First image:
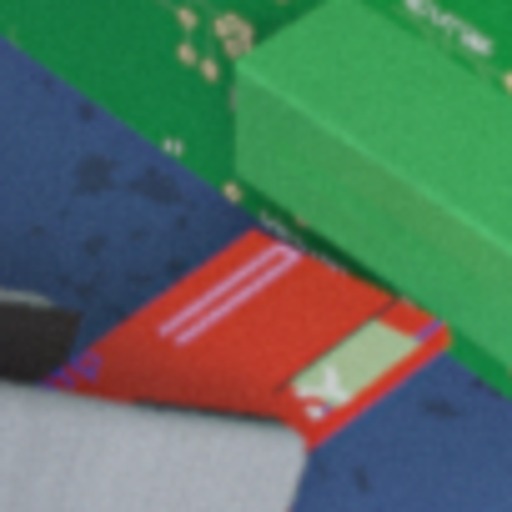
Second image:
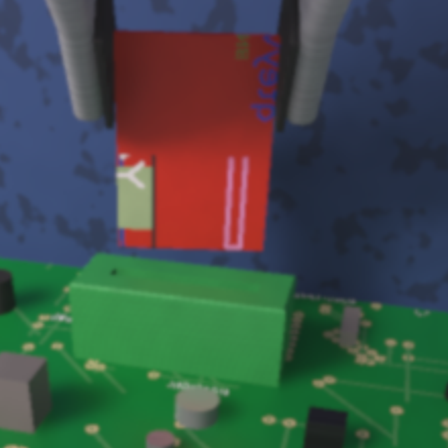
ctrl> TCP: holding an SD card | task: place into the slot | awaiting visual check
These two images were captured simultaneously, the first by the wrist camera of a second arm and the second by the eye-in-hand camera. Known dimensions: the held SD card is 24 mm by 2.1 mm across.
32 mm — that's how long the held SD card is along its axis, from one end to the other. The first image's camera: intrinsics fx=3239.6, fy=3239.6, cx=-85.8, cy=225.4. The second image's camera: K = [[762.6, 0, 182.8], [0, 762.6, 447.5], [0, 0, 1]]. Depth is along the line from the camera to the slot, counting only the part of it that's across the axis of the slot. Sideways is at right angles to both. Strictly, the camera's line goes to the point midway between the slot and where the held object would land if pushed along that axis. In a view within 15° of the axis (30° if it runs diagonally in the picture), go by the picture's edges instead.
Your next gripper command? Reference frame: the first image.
Turn the SD card 13° clockwise, as seen from its back end. Move the SD card 3.5 mm up in the image and 4.4 mm towards the camera. Then push it straight in.
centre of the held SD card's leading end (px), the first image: [350, 284]
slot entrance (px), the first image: [375, 217]
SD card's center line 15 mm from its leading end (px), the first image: [226, 375]
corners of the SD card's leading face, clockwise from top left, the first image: [255, 229], [447, 323], [451, 342], [259, 248]
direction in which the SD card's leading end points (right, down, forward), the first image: [0.76, -0.52, 0.39]
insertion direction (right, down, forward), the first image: [0.77, -0.48, 0.42]
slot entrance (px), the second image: [184, 279]
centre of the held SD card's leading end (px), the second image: [190, 247]
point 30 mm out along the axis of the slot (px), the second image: [188, 82]
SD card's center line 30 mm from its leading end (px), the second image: [196, 48]
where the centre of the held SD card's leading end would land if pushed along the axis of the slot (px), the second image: [190, 265]
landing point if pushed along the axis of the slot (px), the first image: [376, 266]
